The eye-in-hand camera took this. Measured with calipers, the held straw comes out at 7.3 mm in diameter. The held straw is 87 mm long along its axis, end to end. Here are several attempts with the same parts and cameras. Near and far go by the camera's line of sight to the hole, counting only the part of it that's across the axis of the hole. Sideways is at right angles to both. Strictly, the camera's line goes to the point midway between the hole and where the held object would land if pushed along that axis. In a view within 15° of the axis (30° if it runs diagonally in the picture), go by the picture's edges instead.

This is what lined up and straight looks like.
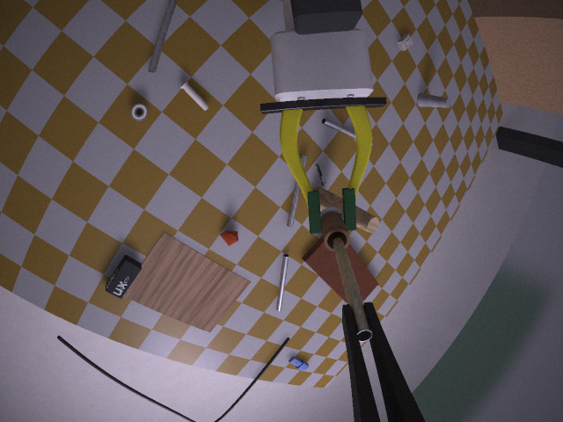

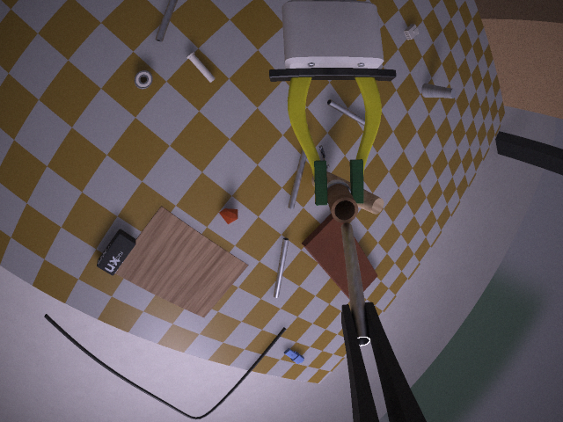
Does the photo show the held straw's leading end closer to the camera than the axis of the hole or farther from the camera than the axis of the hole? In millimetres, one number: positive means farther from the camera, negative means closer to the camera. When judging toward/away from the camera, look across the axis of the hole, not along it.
10
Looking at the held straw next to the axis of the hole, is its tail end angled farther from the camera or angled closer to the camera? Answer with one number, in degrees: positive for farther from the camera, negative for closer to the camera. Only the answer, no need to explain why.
8
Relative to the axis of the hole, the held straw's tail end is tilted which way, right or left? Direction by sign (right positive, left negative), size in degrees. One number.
-8
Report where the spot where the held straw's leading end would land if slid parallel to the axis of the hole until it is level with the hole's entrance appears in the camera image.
(345, 225)

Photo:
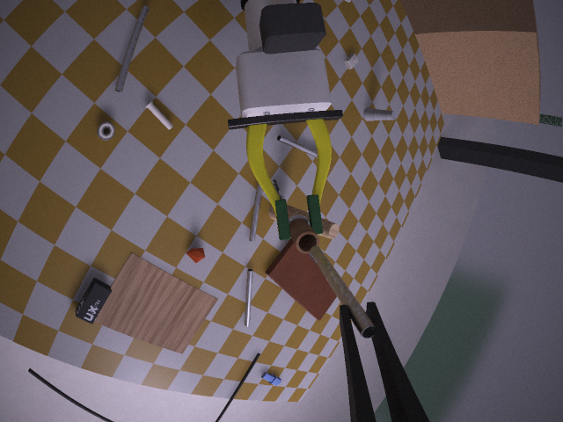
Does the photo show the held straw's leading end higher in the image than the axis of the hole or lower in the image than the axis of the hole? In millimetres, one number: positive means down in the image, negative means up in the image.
-2
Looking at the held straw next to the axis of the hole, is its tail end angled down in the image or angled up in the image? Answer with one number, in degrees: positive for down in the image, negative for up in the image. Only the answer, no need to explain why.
0
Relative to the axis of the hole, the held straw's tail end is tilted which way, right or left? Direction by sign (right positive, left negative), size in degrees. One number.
0
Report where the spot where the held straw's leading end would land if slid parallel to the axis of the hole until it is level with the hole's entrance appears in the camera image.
(308, 240)

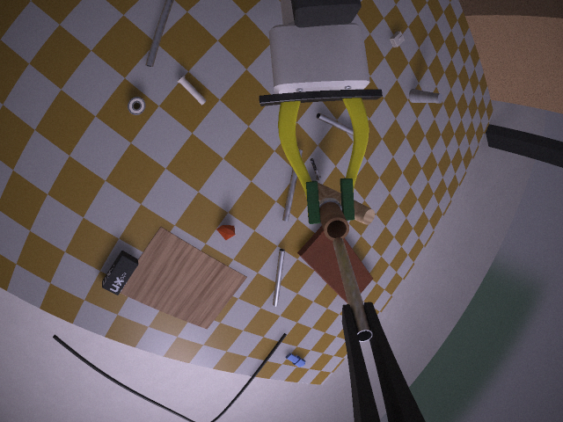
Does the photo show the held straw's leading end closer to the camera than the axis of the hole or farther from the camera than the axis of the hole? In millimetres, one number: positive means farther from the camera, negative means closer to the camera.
5
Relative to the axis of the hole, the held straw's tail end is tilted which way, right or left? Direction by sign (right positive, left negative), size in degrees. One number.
-2
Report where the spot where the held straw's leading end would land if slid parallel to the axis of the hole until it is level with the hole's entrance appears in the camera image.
(336, 237)

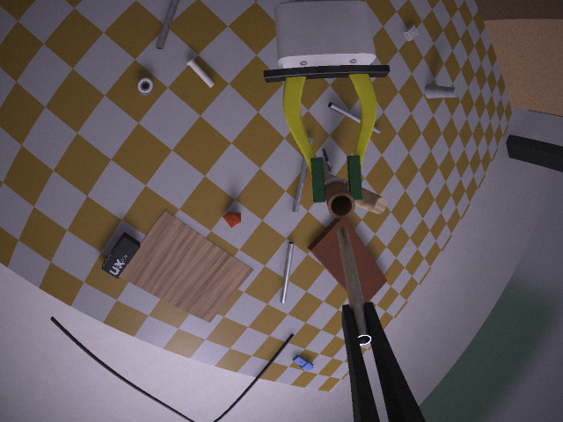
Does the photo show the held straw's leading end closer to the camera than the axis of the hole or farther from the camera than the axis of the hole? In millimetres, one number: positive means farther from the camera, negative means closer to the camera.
17
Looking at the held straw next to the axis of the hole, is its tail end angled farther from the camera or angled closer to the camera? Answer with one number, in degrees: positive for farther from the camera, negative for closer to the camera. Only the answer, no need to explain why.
9
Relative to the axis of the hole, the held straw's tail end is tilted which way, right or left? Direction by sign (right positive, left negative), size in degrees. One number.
-3
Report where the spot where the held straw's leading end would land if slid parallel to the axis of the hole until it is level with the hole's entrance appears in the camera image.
(342, 230)

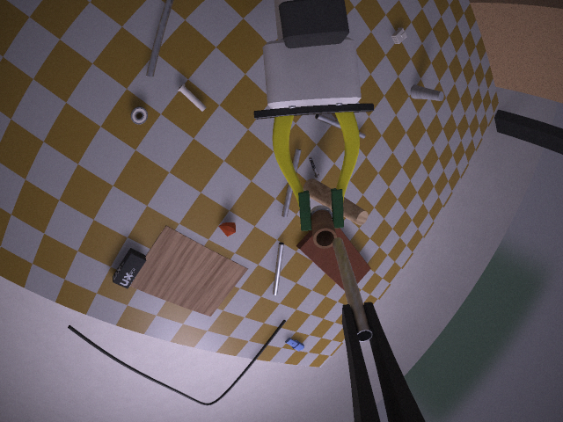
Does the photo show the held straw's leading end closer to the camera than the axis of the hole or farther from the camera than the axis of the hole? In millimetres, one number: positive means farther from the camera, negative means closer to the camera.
-8
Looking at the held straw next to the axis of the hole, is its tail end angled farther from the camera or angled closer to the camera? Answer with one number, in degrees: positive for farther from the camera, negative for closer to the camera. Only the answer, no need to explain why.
-4
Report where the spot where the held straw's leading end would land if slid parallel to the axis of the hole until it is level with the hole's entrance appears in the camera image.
(333, 227)

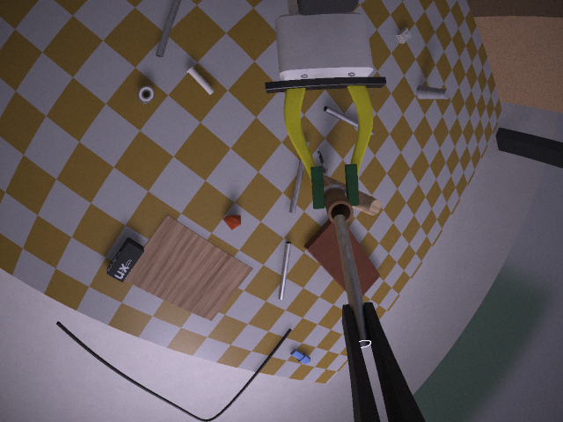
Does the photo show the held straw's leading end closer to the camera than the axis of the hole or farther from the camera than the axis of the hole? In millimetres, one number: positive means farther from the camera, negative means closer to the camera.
-3
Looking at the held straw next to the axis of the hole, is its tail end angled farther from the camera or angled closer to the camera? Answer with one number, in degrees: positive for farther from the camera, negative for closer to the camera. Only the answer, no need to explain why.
16
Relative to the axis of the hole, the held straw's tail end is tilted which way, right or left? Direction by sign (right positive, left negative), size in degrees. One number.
-6
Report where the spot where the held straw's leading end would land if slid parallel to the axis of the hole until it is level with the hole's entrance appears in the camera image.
(336, 210)

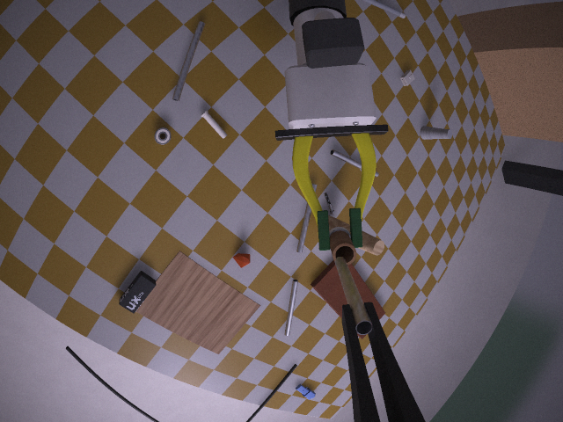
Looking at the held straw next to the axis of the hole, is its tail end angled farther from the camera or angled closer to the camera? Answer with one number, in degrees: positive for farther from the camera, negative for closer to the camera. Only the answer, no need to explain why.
-4
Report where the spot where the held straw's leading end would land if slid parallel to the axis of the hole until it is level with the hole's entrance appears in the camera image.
(338, 254)
